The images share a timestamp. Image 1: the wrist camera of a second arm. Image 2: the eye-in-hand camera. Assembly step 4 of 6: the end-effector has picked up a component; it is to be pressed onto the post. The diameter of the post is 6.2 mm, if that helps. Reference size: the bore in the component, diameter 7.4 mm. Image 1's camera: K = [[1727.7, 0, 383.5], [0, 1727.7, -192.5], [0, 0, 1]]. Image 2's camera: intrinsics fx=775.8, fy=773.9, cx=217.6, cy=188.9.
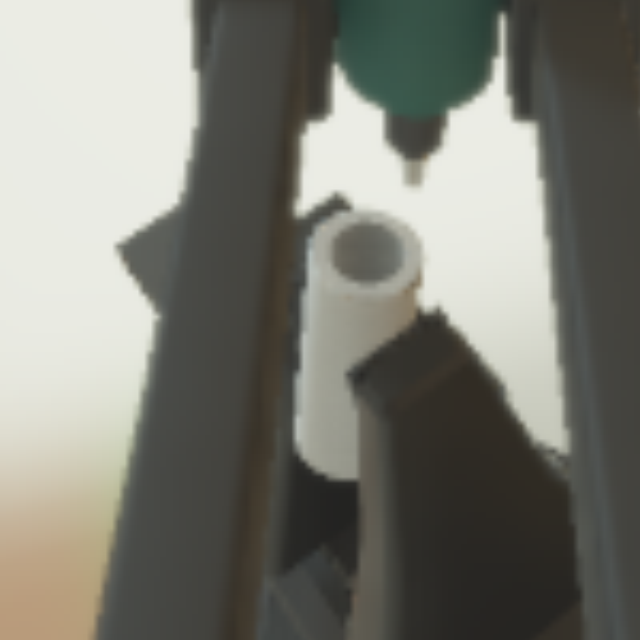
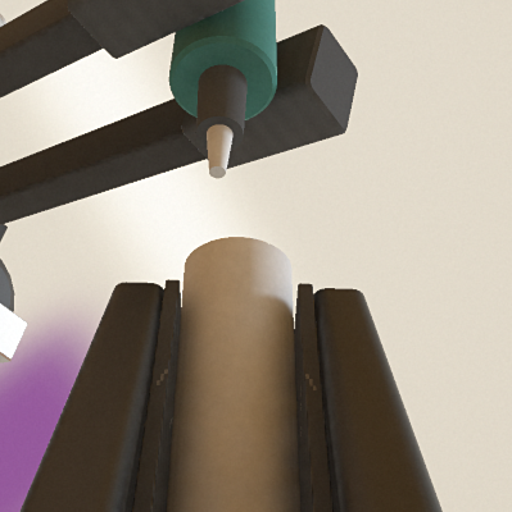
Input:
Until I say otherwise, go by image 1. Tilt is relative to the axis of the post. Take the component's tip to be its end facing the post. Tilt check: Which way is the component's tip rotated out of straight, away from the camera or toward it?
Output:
The tip is rotated 2° away from the camera.
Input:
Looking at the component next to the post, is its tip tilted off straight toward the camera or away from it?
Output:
Its tip is tilted off away from the camera.
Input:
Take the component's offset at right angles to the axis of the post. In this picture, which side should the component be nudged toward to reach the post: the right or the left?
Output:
It should be nudged toward the right.
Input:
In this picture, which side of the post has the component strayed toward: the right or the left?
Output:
It has strayed toward the left.
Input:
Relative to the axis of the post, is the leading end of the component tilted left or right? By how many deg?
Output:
4° right
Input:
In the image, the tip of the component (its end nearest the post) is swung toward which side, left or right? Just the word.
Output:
right
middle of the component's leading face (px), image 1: (367, 252)
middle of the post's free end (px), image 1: (413, 181)
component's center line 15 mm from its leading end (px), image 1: (356, 347)
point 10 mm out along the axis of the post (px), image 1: (410, 248)
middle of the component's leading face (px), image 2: (237, 267)
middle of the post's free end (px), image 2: (217, 172)
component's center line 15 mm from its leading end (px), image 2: (235, 401)
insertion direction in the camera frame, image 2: [0.04, -0.70, 0.71]
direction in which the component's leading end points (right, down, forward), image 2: [0.03, -0.75, 0.66]
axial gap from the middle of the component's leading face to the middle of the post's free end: 10.9 mm
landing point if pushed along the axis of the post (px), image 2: (239, 194)
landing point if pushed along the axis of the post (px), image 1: (367, 179)
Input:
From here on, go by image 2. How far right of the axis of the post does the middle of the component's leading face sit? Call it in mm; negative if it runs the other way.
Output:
2.6
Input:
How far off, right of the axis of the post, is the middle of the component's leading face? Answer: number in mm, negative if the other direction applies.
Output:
2.6
